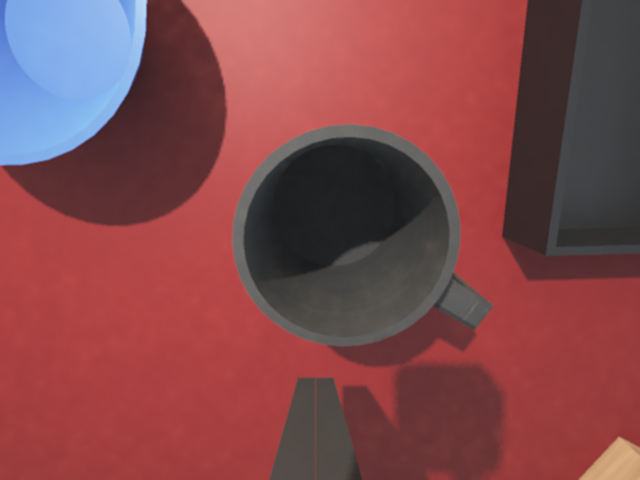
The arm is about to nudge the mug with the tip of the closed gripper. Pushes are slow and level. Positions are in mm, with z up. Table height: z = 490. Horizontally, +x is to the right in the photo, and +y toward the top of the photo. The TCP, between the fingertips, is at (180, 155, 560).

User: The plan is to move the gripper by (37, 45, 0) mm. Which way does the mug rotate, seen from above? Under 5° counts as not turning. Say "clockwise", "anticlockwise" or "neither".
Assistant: anticlockwise

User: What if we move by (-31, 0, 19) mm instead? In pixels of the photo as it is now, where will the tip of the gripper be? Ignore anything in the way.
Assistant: (222, 436)

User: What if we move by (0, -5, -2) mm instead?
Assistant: (315, 401)

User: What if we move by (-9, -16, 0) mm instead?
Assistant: (294, 428)

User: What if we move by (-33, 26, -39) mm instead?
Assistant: (246, 292)

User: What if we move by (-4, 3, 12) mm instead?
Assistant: (305, 413)
